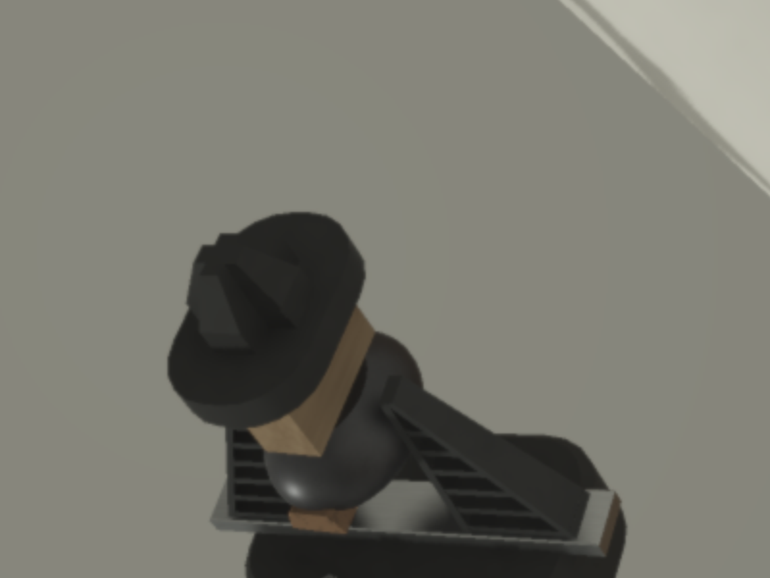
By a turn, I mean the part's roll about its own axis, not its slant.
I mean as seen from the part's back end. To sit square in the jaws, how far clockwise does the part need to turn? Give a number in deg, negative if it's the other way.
3
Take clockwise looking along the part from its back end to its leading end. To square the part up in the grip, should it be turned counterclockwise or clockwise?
clockwise
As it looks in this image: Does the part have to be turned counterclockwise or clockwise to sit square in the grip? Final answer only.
counterclockwise
